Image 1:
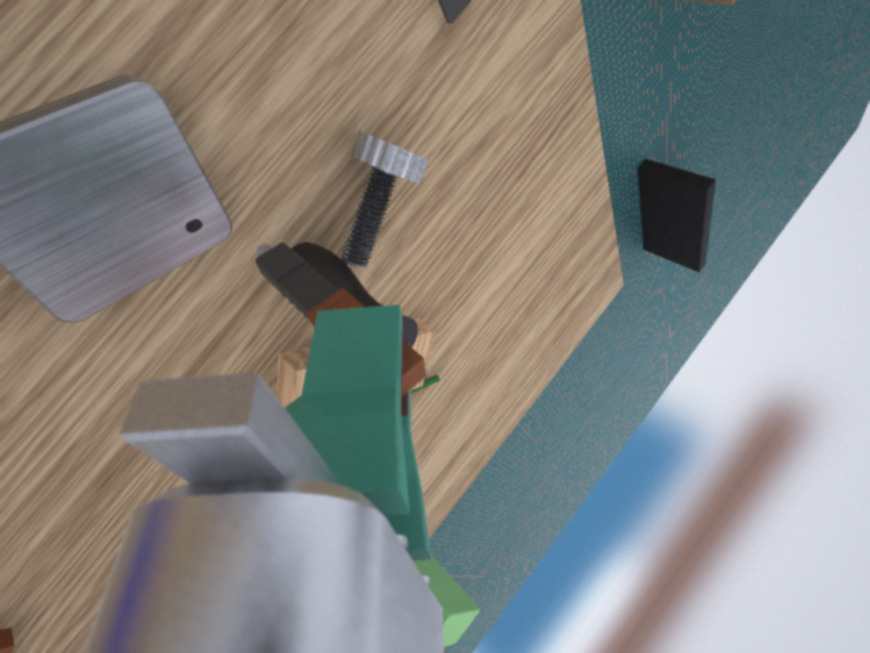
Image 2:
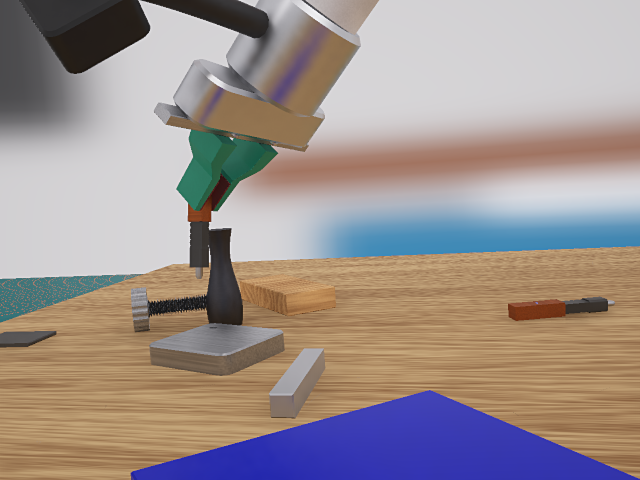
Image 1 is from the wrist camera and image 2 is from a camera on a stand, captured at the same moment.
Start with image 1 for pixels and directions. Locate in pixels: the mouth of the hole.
(194, 225)
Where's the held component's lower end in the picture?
(261, 248)
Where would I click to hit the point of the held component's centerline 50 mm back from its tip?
(369, 347)
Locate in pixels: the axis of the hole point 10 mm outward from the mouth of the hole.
(206, 237)
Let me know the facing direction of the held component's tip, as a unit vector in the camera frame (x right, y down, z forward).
[-0.69, -0.56, 0.45]
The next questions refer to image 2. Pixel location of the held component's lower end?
(199, 278)
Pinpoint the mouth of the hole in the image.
(213, 327)
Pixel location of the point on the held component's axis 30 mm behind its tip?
(199, 227)
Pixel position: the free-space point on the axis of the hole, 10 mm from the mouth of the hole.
(211, 310)
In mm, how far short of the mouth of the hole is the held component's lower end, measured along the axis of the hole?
28.3 mm
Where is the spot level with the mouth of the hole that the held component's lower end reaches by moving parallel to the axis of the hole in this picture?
(203, 326)
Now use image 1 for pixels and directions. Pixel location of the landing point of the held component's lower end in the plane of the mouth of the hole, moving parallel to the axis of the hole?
(220, 215)
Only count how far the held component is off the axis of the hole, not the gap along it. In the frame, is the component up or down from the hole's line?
It's up from the line in the frame.
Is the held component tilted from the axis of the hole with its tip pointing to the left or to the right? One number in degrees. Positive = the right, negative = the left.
-2
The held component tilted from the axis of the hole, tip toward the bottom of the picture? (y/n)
no
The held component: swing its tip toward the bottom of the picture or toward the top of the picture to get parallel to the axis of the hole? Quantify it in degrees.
down, 8°
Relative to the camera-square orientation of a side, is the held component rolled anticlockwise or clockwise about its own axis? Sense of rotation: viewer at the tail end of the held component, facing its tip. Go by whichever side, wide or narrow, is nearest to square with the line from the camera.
clockwise
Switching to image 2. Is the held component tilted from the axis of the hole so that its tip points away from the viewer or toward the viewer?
toward
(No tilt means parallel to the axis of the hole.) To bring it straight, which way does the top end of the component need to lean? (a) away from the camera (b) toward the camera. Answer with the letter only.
b
